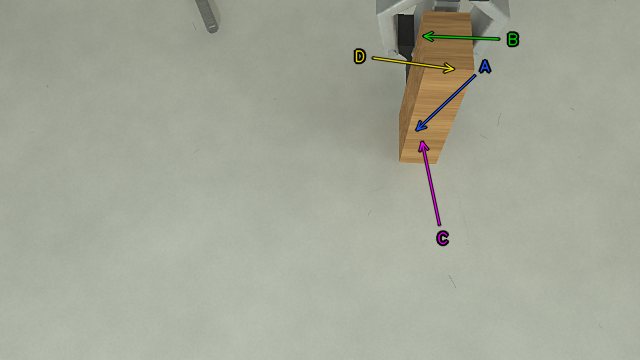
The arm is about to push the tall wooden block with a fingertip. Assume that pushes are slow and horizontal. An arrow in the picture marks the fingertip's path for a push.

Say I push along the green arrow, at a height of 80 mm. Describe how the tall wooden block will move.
It starts to tip over.
